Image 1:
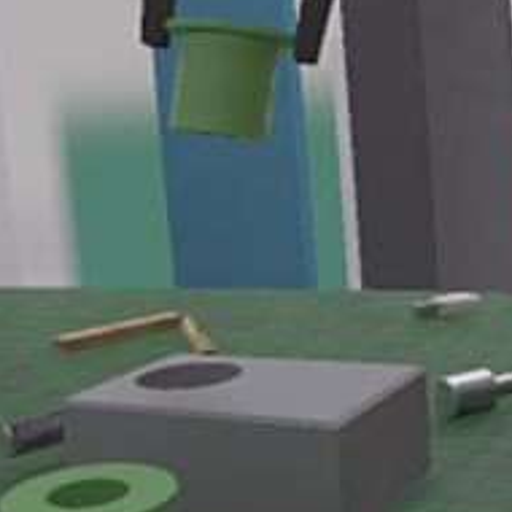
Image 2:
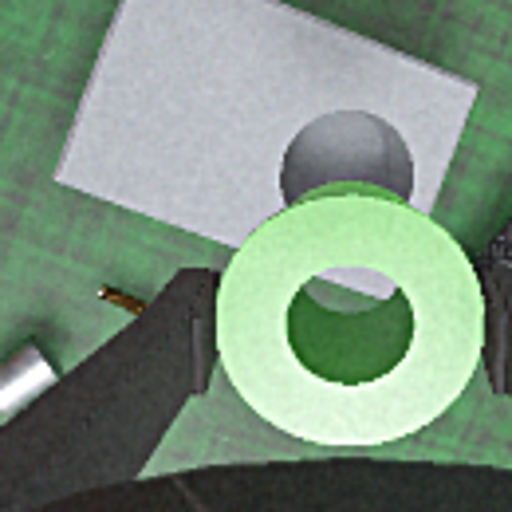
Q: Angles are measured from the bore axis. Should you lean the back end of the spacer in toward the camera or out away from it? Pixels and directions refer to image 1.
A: toward
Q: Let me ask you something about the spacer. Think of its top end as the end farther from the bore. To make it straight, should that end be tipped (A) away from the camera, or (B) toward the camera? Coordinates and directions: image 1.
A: B
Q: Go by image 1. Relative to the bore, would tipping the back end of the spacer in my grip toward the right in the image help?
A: No
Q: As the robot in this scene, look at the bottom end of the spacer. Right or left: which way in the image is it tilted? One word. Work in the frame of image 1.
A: left
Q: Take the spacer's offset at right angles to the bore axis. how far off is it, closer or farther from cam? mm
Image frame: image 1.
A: farther, 1.9 mm
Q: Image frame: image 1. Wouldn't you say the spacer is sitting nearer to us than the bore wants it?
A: No
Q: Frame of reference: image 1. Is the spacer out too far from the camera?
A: Yes
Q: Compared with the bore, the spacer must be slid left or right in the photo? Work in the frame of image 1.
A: Left
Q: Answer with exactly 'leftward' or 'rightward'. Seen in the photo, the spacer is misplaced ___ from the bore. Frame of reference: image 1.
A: rightward
